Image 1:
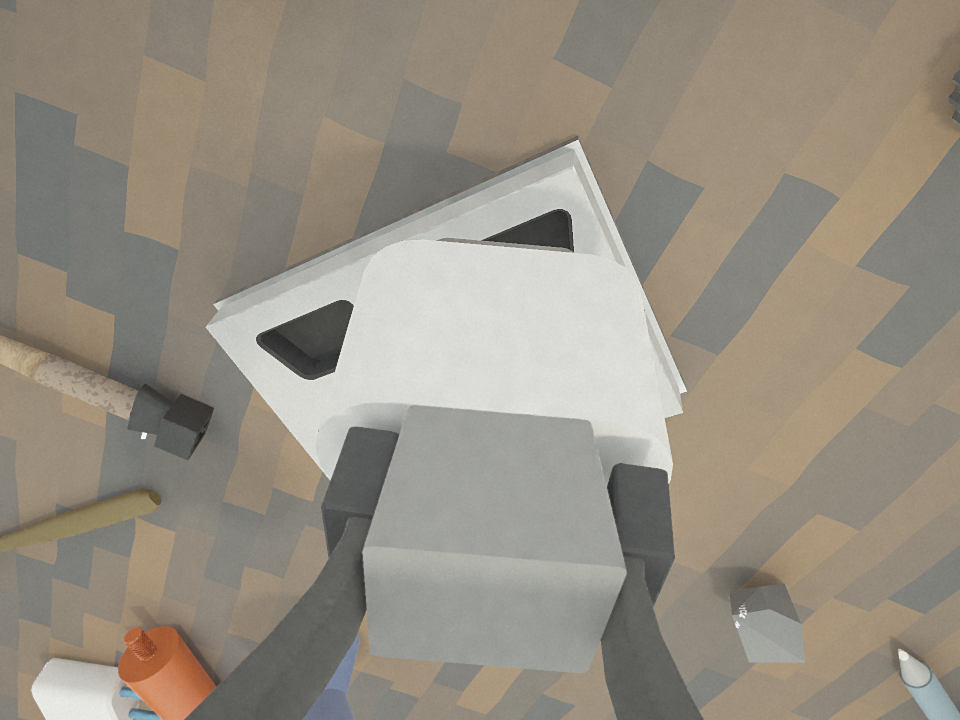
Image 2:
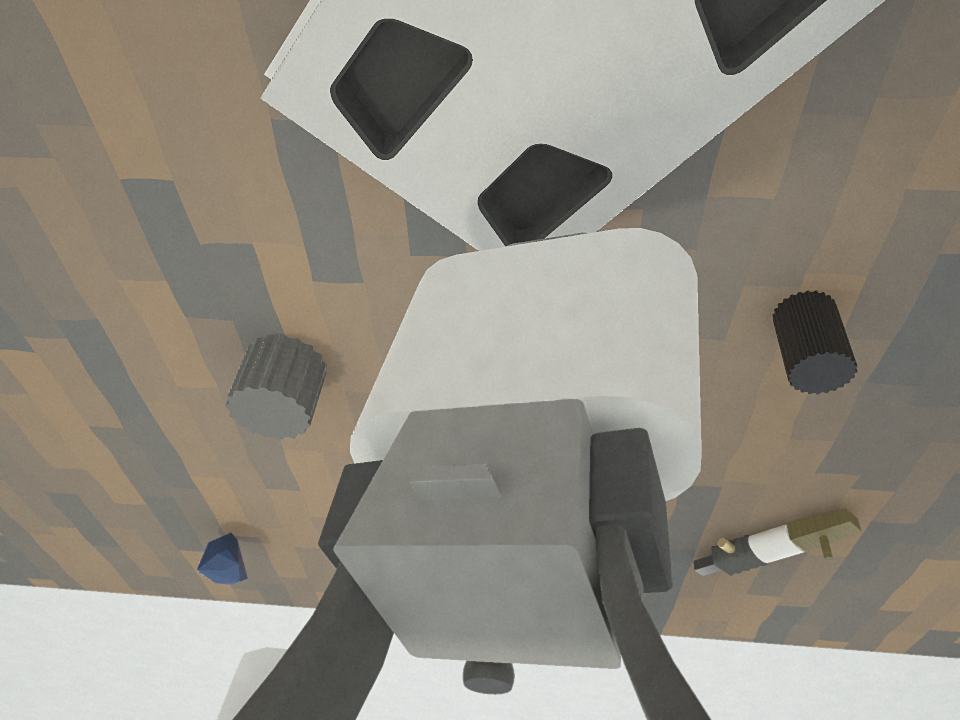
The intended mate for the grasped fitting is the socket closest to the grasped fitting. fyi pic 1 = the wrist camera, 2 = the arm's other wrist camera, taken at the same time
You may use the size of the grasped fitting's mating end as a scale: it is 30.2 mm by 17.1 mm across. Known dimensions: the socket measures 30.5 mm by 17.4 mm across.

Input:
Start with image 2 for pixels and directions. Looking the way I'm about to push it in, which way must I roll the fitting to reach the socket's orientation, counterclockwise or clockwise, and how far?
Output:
Counterclockwise, 32°.
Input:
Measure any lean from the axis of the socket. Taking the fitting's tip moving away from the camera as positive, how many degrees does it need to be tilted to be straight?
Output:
-5°
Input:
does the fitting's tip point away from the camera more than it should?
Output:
yes
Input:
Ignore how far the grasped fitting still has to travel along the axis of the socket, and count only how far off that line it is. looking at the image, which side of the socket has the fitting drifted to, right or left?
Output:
right
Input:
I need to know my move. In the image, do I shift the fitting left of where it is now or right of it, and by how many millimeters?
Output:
Left of it, 5.2 mm
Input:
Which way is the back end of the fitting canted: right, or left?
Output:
It's canted left.
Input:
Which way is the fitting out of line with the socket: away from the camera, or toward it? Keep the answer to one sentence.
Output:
It is out of line away from the camera.
